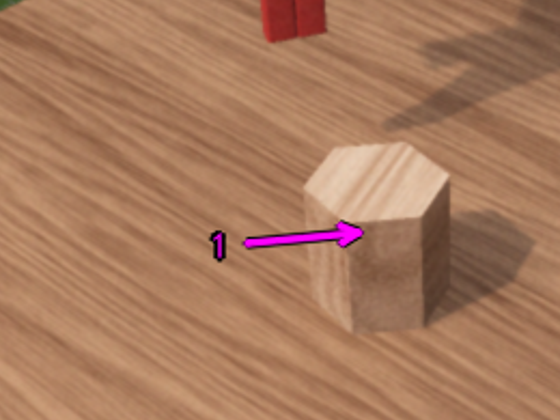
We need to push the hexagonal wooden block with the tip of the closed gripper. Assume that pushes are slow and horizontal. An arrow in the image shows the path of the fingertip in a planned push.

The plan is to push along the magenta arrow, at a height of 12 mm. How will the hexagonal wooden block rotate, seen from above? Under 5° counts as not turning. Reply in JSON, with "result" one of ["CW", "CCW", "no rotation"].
{"result": "CW"}
